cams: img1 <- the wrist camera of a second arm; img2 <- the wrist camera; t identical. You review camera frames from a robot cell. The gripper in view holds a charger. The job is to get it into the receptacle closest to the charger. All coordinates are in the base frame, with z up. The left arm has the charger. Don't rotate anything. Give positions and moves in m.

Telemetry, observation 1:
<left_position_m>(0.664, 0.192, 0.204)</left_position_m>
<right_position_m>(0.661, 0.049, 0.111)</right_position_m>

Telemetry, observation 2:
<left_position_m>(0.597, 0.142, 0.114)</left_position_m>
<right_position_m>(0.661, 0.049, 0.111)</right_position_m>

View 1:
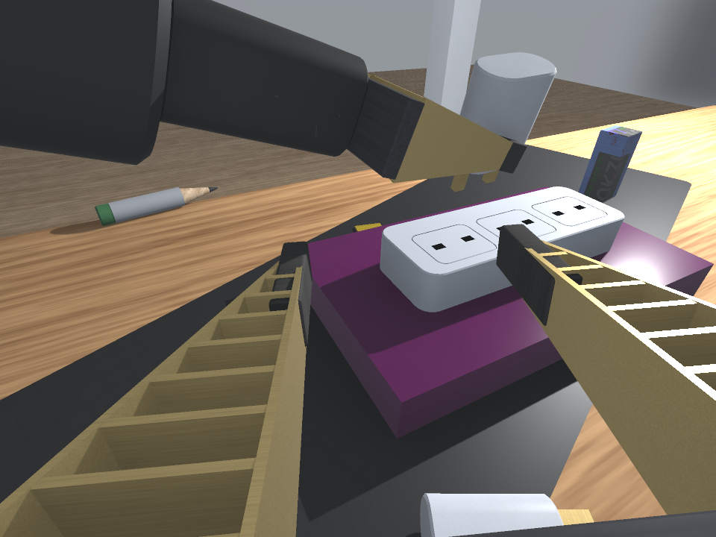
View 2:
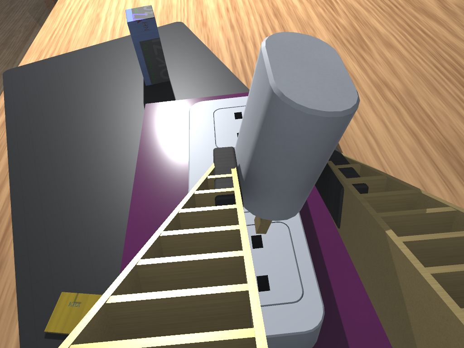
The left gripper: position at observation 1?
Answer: (0.664, 0.192, 0.204)
